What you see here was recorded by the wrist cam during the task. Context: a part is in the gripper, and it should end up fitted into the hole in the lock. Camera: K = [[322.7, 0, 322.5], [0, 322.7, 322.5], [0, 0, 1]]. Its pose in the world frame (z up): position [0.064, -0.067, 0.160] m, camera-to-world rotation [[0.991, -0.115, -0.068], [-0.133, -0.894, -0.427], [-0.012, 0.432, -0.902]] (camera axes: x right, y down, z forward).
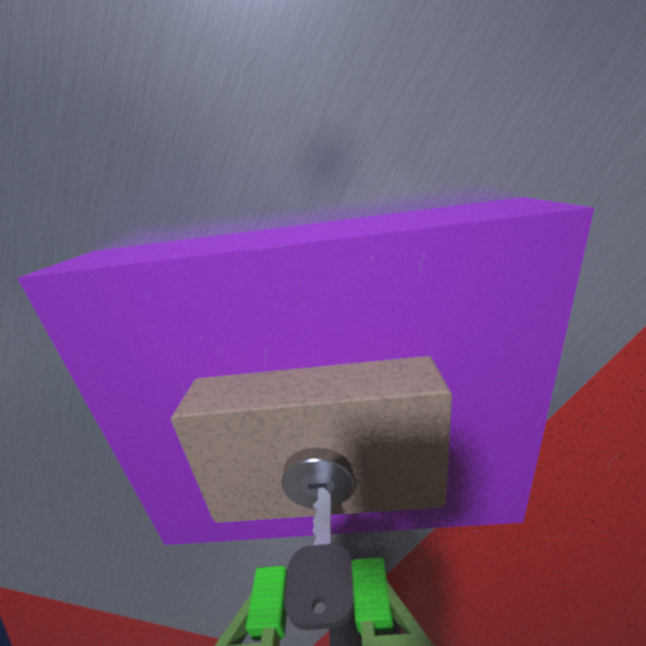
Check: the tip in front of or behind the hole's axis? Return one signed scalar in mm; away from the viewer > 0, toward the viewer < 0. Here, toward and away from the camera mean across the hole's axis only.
0.4
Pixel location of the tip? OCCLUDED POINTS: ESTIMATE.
[321, 489]
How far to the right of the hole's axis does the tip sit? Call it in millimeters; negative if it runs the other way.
1.7
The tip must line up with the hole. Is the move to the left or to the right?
left
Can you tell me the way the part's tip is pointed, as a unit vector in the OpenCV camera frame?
[0.01, -0.43, 0.90]
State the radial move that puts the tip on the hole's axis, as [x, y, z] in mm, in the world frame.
[-1.7, 0.6, 0.0]
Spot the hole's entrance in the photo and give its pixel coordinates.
[317, 486]
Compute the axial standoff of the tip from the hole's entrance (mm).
1.3 mm
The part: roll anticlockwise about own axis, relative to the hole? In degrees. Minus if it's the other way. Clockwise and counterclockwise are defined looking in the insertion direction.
2
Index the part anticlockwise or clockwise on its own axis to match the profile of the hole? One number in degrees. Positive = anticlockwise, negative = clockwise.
-2
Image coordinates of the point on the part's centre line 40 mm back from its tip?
[319, 620]
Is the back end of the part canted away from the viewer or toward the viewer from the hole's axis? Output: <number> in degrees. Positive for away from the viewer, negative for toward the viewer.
0
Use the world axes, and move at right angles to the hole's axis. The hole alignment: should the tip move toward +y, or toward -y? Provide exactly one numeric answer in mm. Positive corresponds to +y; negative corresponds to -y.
0.6
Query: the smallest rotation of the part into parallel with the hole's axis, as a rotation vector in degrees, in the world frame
[0, 0, 0]
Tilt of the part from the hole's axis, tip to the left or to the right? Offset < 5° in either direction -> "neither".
neither
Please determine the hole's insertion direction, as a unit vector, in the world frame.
[0.00, 0.00, -1.00]
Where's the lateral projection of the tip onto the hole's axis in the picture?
[317, 489]
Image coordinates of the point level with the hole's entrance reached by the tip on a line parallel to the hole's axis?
[321, 486]
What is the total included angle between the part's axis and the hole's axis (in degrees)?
0°
